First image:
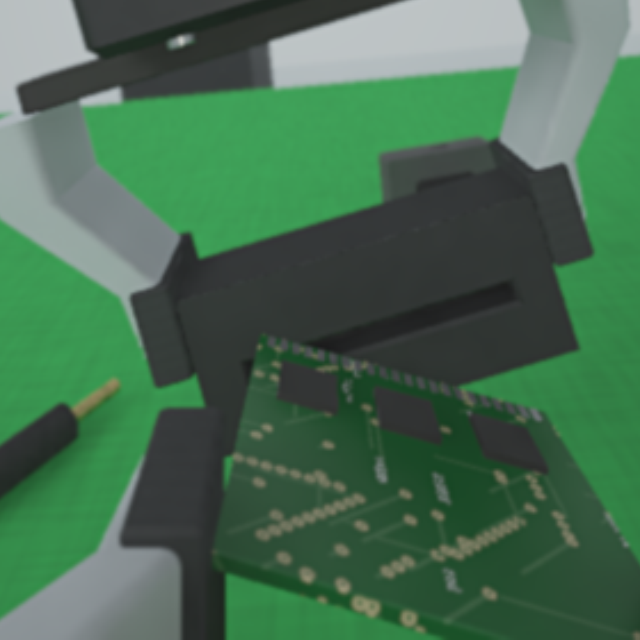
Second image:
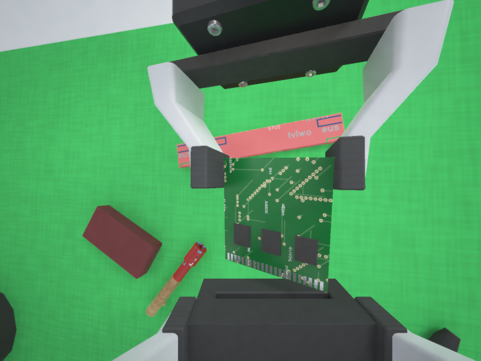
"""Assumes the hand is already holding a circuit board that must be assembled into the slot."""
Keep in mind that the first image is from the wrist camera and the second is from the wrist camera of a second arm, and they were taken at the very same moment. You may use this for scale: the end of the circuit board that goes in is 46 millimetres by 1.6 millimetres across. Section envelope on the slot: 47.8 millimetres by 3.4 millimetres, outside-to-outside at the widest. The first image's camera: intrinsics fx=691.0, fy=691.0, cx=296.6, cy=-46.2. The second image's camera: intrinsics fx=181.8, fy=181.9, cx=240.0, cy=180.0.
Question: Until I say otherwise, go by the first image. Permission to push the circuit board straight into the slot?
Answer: Not yet. Swing the circuit board's tail end 5 degrees further from the camera, pivoting on its leading end. Twist it 30 degrees anticlockwise, as seen from its tail end. Shift the circuit board 1.1 mm to the left and 3.6 mm nearer to the camera. Then push it straight in.
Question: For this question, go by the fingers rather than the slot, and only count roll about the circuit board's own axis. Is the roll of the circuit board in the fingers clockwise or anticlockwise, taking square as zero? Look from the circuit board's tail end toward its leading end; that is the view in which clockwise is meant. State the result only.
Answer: clockwise
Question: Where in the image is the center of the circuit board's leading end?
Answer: (399, 376)
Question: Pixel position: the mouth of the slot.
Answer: (382, 333)
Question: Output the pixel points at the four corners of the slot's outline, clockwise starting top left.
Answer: (245, 364), (513, 282), (519, 301), (250, 383)
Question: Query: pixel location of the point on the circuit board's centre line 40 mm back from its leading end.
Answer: (442, 555)
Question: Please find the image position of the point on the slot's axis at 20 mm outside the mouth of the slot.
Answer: (397, 401)
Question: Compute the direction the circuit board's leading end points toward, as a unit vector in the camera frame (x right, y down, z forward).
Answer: [0.04, 0.15, 0.99]
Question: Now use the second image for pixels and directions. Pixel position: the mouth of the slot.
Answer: (272, 294)
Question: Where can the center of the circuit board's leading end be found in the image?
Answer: (269, 272)
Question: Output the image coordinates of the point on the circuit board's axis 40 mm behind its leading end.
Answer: (270, 182)
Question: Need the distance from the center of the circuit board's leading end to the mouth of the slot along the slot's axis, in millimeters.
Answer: 7.3 mm
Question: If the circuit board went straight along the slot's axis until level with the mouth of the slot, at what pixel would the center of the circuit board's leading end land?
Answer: (269, 289)
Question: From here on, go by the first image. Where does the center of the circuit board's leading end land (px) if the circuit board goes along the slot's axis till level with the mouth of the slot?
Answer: (393, 353)
